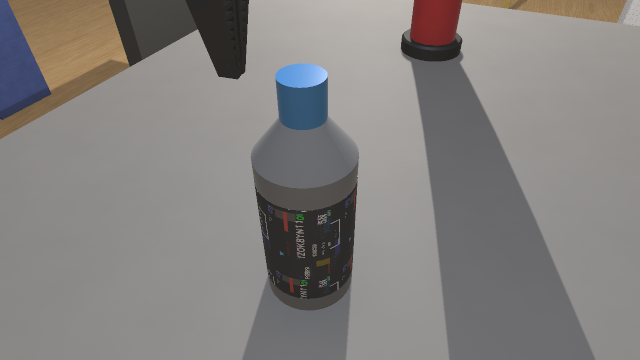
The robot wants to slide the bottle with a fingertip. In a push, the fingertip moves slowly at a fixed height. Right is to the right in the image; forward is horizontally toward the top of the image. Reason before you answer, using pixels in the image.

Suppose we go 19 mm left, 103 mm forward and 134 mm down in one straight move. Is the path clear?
Path of the gripper's tip: [232, 74] to [249, 154]
Height above the table: 167 mm to 33 mm
Nothing is in the way.
Answer: Yes.
